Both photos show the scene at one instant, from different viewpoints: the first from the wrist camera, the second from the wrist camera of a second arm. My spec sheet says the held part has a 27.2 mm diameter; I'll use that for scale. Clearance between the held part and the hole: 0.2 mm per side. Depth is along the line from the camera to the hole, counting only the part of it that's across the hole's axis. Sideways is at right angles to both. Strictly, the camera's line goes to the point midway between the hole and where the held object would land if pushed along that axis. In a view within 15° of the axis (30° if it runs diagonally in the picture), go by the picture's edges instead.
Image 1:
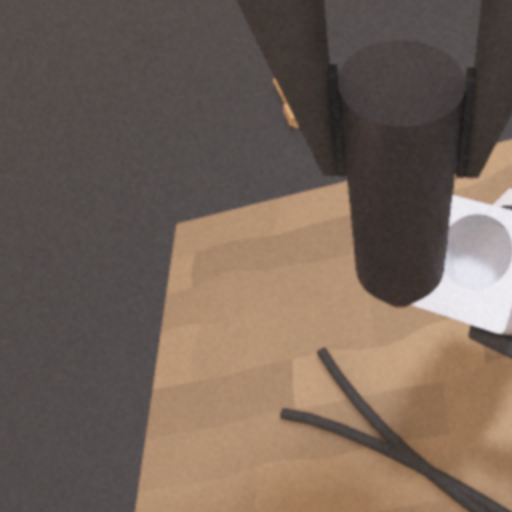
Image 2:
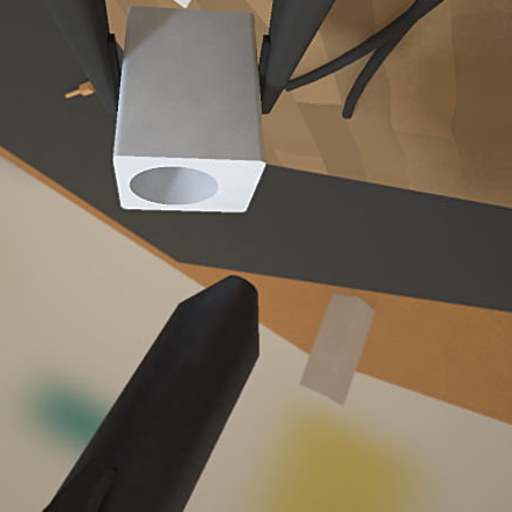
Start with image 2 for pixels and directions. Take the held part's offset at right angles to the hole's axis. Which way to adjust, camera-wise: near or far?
Near.
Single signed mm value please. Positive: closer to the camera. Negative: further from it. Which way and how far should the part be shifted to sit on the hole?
14.6
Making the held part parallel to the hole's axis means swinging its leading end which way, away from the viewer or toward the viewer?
toward
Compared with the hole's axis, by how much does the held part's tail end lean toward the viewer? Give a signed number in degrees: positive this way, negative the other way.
13.6
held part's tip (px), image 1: (400, 293)
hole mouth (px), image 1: (475, 251)
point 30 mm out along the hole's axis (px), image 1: (453, 237)
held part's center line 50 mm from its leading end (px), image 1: (401, 194)
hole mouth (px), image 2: (174, 187)
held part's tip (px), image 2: (242, 286)
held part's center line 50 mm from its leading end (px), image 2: (151, 447)
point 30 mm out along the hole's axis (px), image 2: (171, 284)
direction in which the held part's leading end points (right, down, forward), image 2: [0.51, -0.65, 0.57]
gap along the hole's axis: 27.1 mm
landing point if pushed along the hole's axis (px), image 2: (238, 205)
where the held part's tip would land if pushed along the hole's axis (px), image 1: (425, 299)
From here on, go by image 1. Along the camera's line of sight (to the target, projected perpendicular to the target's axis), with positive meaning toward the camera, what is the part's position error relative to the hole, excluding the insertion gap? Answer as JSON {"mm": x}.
{"mm": -10.6}
